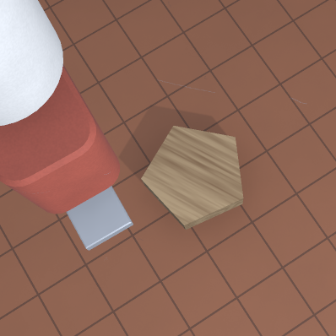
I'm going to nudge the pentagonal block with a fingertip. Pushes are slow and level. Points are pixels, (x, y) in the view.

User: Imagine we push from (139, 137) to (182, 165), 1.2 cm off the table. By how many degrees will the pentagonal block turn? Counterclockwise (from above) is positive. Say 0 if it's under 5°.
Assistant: 0
